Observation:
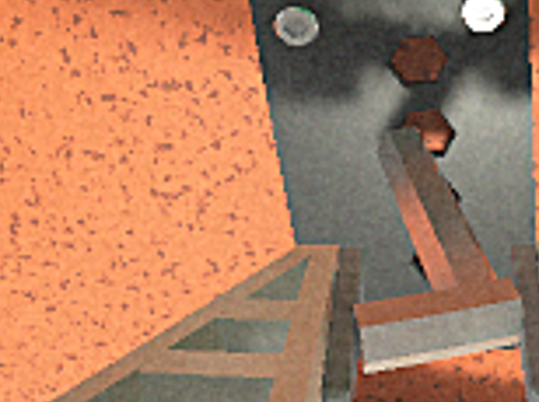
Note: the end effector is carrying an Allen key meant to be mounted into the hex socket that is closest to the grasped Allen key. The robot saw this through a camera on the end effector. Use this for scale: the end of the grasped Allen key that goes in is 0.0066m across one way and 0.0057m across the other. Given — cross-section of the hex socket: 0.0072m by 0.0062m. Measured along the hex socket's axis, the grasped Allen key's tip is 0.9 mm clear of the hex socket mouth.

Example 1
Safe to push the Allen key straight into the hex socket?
Not yet. Tilt the Allen key's rear end 14.4° to the left, pivoting on its leading end. Twist it 3.8° anticlockwise, as seen from its rear end. Move the Allen key 3.0 mm to the right and 1.3 mm toward the viewer. Then guide it straight in.
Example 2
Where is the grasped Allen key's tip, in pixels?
(401, 146)
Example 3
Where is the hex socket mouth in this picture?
(425, 135)
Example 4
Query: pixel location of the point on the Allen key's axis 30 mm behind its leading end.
(470, 294)
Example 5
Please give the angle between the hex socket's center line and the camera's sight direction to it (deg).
29.6°
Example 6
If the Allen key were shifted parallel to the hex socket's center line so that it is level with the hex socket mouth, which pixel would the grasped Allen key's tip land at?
(401, 143)
